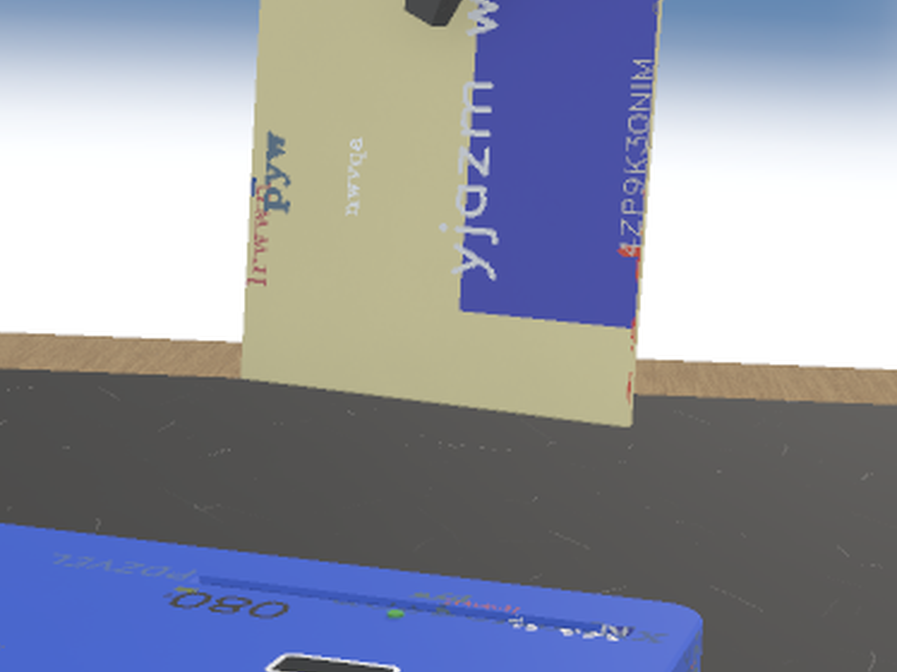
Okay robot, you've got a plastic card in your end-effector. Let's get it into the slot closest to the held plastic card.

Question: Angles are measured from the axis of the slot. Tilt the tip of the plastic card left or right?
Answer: Right
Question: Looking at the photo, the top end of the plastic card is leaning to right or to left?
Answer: right
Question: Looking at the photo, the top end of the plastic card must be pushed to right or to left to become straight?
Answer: left
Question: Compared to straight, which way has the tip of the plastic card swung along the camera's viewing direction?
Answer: Toward the camera
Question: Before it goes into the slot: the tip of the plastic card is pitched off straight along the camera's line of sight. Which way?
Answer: Toward the lens
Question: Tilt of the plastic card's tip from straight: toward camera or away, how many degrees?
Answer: Toward, 7°
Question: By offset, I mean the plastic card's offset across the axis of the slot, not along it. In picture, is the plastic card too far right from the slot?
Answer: Yes
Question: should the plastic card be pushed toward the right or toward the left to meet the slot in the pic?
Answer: toward the left
